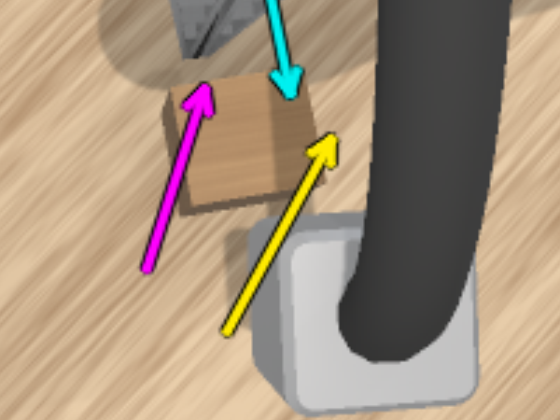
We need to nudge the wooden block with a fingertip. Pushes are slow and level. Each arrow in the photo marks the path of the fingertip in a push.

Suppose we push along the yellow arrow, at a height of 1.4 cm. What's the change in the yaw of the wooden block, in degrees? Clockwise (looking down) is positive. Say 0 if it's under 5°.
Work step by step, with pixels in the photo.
The push goes from (226, 332) to (331, 139).
In the photo, it goes mostly up.
The center of mass is at (238, 145).
The push's line passes right of the center of mass.
Pushing up, right of the center of mass, turns it counterclockwise.
Answer: -35
